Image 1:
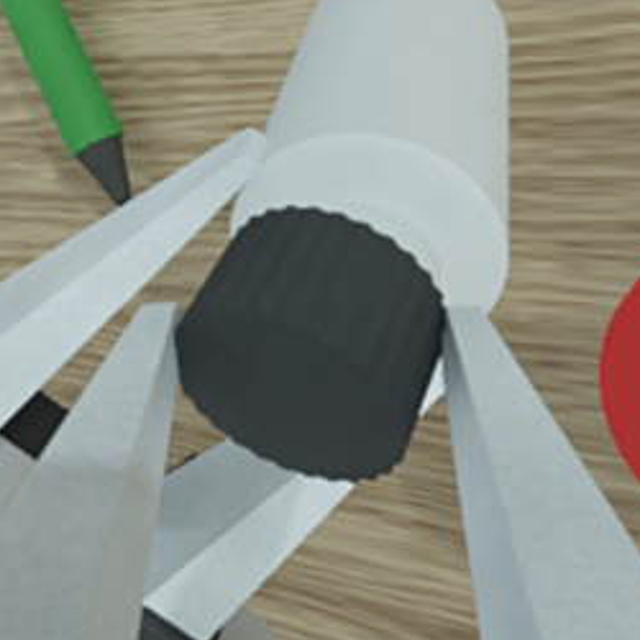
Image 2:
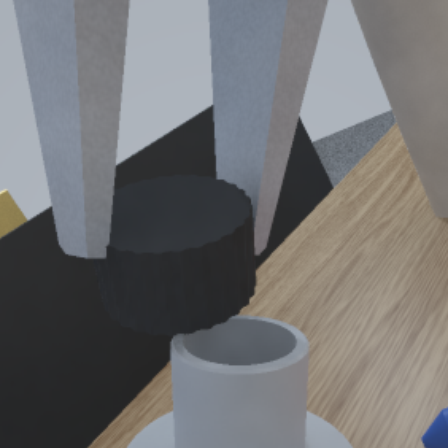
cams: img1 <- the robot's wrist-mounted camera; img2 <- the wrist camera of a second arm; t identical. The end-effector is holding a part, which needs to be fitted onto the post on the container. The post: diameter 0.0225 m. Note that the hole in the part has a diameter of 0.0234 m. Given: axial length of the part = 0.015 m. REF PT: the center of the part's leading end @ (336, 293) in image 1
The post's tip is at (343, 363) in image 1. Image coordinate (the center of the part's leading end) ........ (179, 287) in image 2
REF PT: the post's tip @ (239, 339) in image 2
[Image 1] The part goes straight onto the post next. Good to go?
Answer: Not yet. Tilt the part's back end 11° right and 11° towards the camera, pivoting on its leading end. Shift the part 2.6 mm right and 15.6 mm away from the camera. Then push it straight on.

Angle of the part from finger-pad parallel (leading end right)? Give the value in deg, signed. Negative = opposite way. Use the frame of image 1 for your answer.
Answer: 22
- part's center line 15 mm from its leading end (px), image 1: (284, 398)
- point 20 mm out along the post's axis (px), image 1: (317, 494)
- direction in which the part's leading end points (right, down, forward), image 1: [0.38, -0.58, 0.72]
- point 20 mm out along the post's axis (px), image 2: (239, 218)
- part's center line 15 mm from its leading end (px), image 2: (169, 211)
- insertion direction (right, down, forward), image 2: [0.00, 0.94, 0.35]
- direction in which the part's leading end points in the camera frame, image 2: [0.06, 0.81, 0.59]
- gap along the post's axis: 5.0 mm
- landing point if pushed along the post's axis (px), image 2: (180, 313)
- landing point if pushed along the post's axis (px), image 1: (342, 265)

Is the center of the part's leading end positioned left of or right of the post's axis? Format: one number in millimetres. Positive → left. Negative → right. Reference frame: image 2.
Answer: 10.0

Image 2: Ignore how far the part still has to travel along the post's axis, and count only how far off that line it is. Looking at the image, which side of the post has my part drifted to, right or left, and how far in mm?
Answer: Left, 10.0 mm

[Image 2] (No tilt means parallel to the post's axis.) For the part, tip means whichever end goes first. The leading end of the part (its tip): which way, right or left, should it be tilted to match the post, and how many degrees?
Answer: Left, 4°

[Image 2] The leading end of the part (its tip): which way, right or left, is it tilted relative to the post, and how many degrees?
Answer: Right, 4°
